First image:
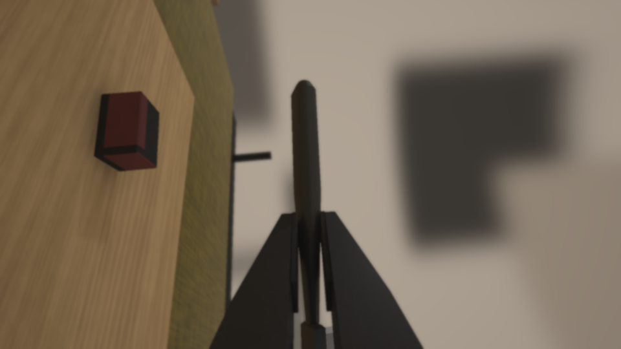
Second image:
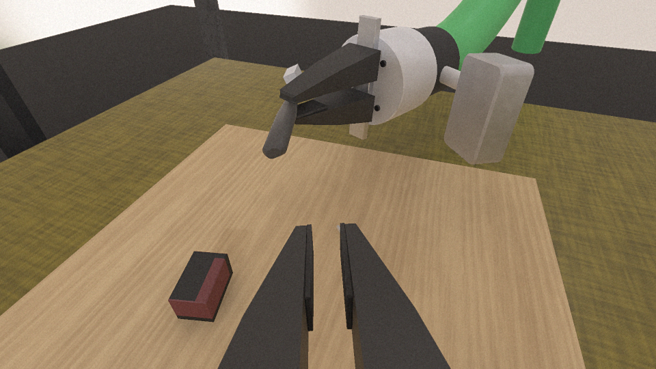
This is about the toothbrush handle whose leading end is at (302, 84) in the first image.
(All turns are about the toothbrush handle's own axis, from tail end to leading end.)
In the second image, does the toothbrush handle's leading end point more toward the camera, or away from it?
Toward
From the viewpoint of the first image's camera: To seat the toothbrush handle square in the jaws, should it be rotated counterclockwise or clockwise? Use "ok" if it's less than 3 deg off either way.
Counterclockwise
